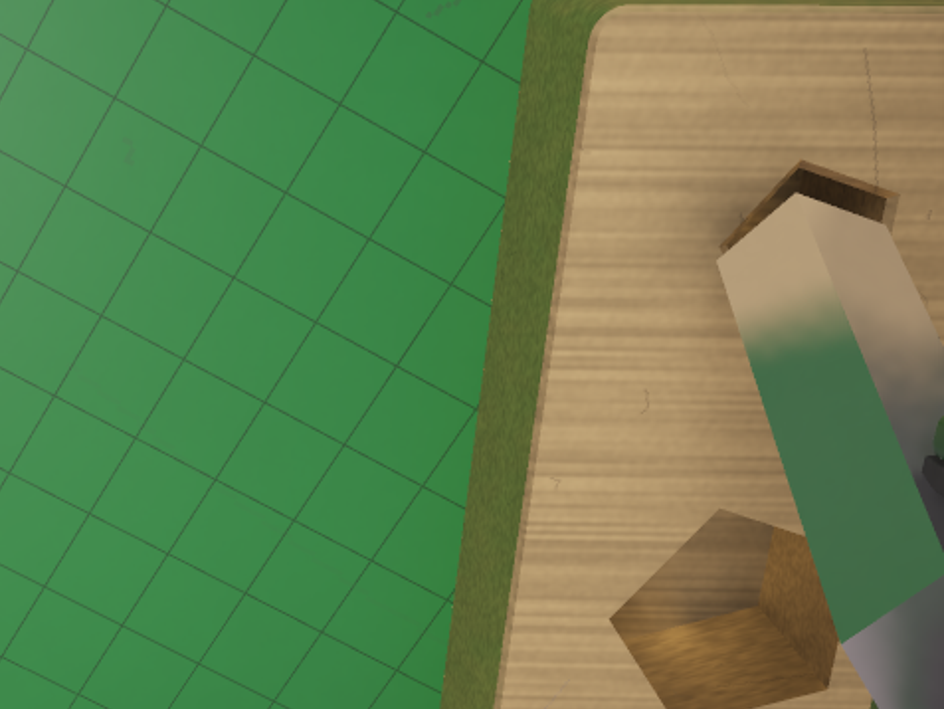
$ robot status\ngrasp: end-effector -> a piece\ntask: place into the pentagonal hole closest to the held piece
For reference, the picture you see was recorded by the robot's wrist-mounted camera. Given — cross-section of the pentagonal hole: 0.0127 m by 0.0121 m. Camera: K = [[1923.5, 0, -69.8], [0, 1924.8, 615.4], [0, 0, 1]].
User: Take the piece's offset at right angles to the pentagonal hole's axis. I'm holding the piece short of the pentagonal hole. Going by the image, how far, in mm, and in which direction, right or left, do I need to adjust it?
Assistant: 3.6 mm, right
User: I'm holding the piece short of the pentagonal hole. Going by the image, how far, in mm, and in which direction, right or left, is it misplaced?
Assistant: 3.6 mm, left
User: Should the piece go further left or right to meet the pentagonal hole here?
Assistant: right
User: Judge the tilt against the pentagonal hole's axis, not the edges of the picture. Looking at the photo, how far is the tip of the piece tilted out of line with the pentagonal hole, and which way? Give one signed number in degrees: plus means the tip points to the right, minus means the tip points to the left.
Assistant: 7°
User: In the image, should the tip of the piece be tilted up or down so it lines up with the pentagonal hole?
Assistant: down
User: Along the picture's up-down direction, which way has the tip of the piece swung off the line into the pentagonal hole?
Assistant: Upward
